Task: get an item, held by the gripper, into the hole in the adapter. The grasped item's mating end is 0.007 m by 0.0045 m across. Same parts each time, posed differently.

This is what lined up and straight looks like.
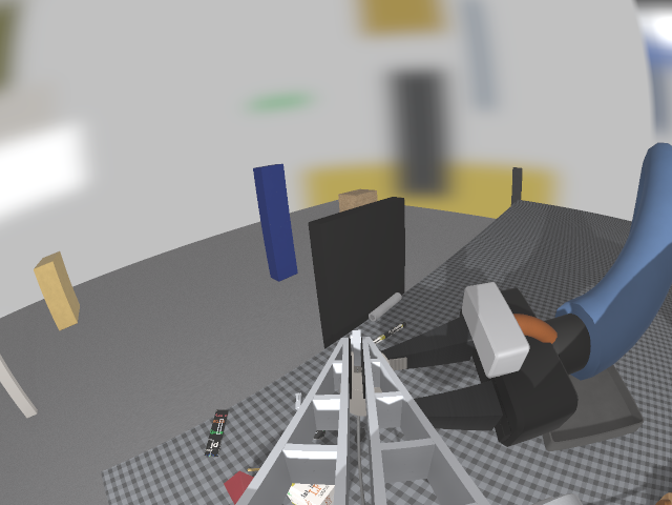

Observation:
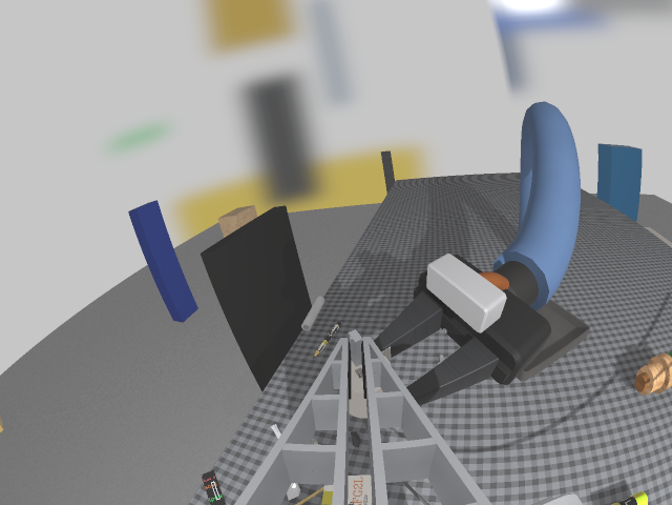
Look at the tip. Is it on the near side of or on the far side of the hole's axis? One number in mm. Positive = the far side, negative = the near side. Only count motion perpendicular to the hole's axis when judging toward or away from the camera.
3

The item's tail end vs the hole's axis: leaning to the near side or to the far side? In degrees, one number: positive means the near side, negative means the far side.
0.0

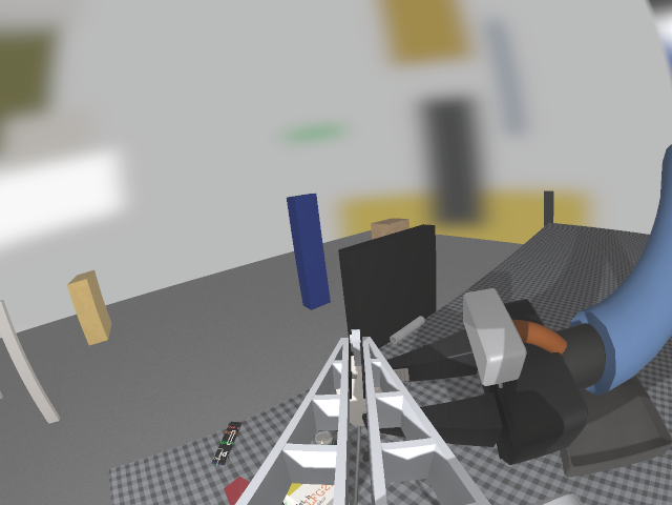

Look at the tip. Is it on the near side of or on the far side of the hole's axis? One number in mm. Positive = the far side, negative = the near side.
1

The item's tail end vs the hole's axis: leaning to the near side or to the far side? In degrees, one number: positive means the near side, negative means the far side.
5.2

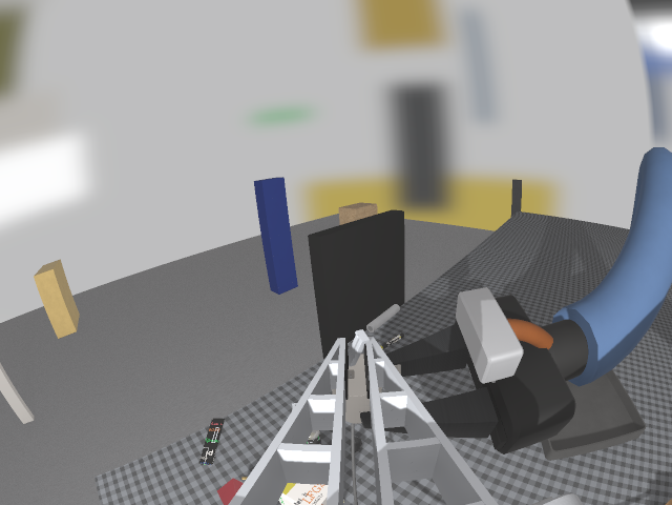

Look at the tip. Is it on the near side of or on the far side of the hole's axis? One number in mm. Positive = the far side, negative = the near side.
3

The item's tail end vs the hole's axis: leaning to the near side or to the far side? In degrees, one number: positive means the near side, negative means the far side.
1.7

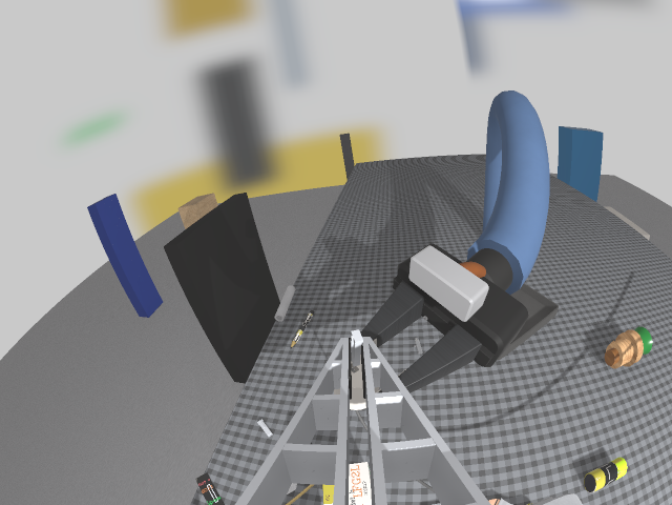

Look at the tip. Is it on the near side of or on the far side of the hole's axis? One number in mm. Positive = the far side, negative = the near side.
-1

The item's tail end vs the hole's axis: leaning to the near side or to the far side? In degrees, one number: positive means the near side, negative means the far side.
-3.8

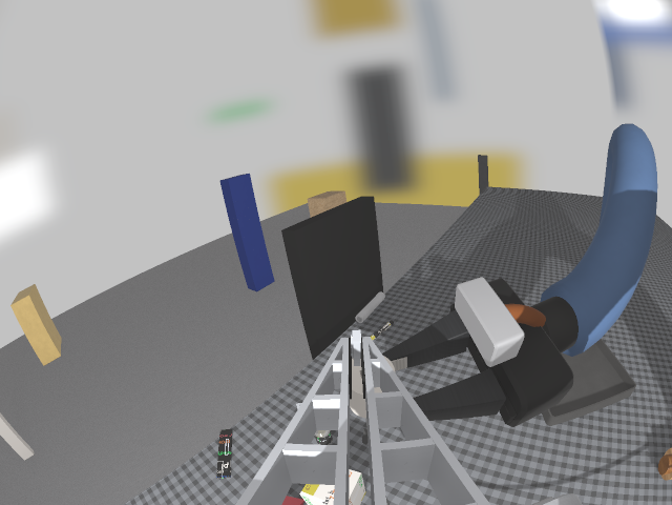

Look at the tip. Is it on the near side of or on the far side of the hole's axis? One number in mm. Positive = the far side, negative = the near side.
-1

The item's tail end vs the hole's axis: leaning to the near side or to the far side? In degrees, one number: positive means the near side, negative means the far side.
-0.2

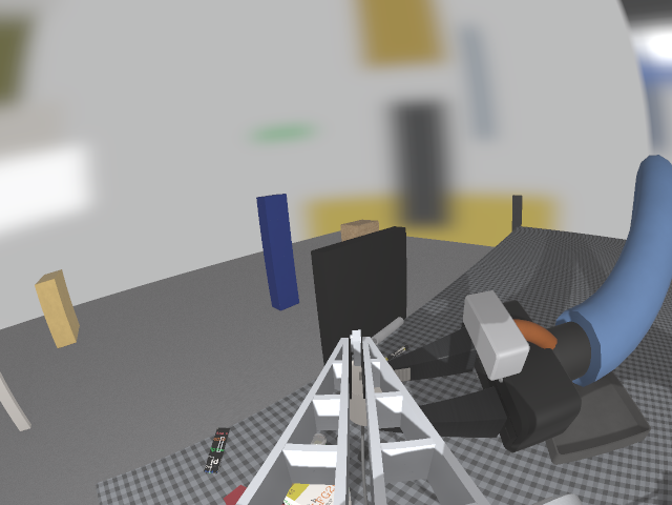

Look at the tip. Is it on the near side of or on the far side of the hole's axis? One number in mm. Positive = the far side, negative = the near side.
1

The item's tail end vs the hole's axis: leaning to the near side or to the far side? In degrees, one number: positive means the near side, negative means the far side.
6.3

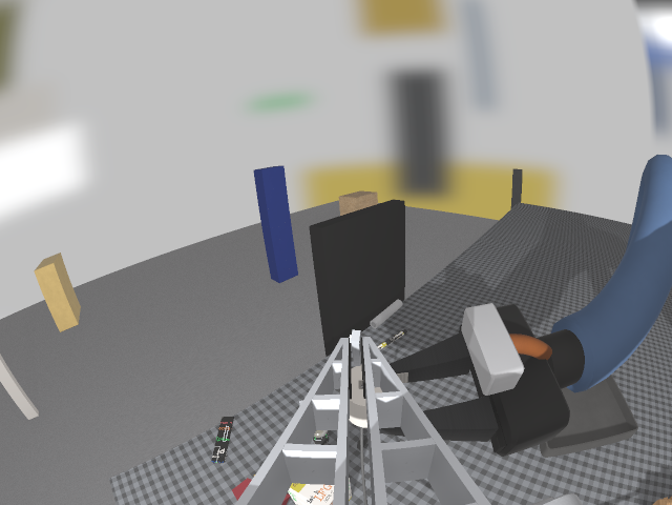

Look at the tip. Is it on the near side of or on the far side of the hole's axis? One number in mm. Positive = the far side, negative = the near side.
3

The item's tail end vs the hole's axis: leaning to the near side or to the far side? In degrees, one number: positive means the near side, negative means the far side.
-0.1
